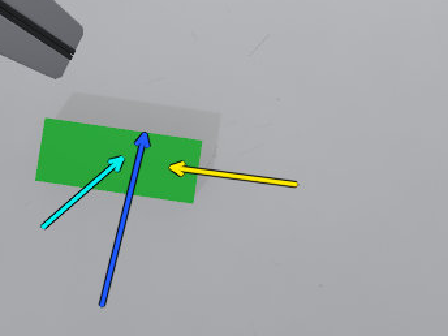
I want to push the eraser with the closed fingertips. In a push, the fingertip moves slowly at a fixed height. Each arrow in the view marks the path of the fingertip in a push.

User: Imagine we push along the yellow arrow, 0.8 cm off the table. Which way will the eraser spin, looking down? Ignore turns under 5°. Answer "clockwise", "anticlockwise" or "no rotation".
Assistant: no rotation
